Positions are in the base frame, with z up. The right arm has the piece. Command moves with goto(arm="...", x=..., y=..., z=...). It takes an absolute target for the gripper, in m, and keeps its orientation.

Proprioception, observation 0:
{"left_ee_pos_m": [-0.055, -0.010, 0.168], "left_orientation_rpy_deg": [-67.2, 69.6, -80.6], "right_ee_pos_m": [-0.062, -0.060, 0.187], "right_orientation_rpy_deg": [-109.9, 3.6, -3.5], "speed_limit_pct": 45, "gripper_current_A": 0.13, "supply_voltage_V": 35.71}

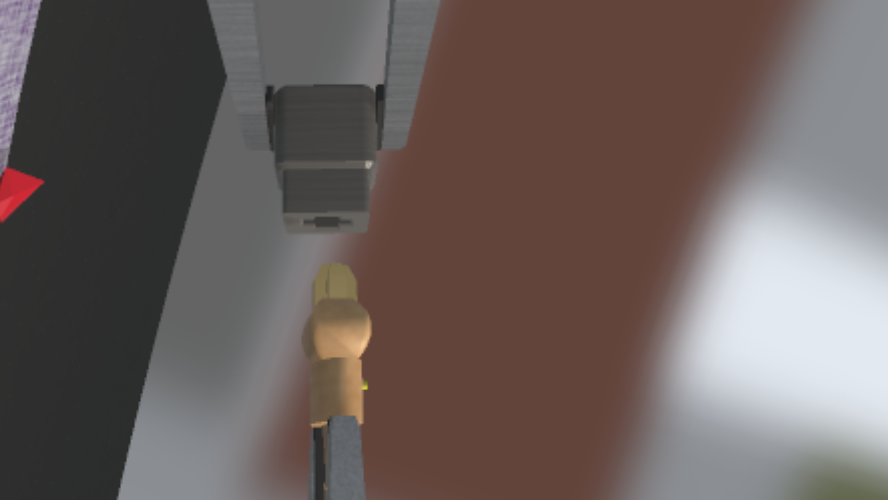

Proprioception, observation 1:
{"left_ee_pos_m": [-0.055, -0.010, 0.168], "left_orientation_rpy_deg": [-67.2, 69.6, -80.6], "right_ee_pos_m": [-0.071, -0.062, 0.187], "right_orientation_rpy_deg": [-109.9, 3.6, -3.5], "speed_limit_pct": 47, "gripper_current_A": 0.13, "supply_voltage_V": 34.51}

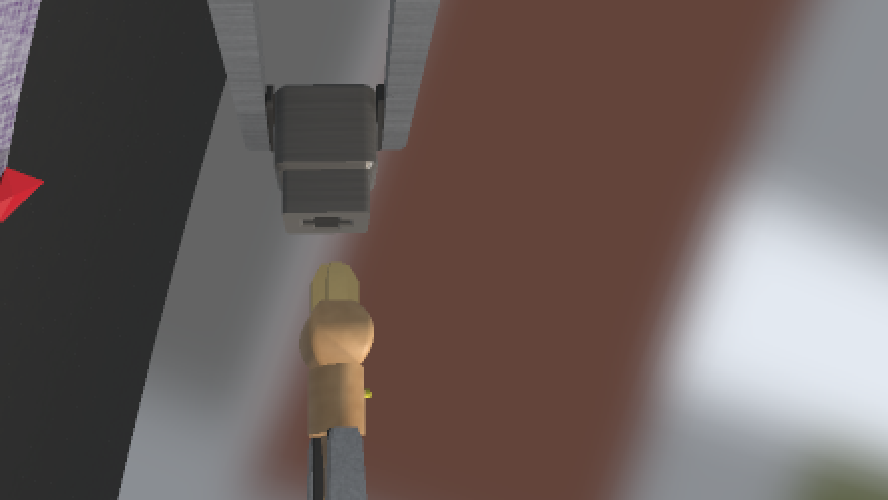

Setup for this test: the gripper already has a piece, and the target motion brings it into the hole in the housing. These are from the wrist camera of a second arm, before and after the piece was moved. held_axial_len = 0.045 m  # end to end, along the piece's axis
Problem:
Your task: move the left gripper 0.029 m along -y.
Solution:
goto(arm="left", x=-0.055, y=-0.039, z=0.168)
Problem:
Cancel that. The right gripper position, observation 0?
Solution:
[-0.062, -0.060, 0.187]
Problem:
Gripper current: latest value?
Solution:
0.13 A
